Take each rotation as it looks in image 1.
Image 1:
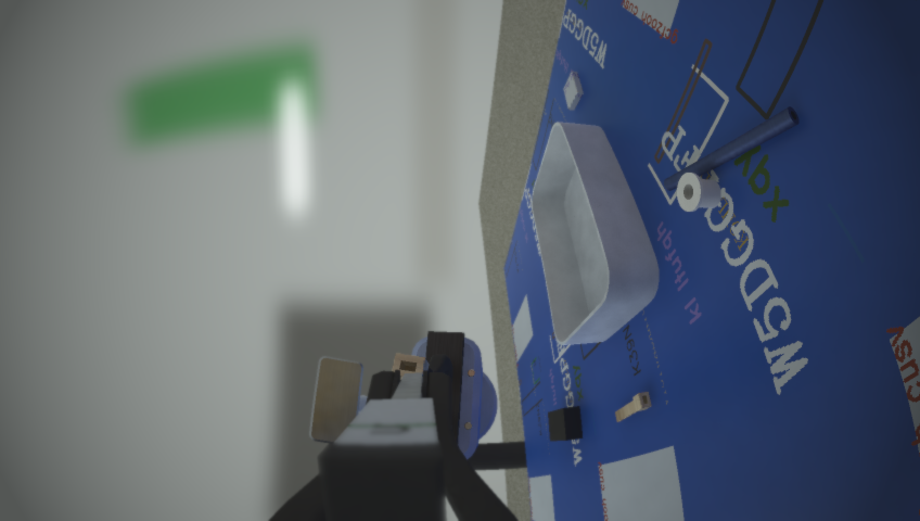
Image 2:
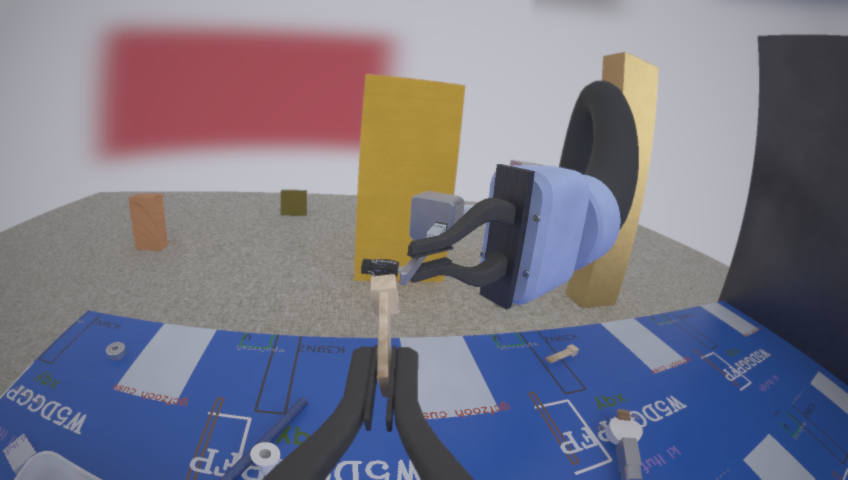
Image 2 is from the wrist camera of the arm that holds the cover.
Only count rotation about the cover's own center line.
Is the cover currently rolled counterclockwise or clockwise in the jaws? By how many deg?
5 deg clockwise
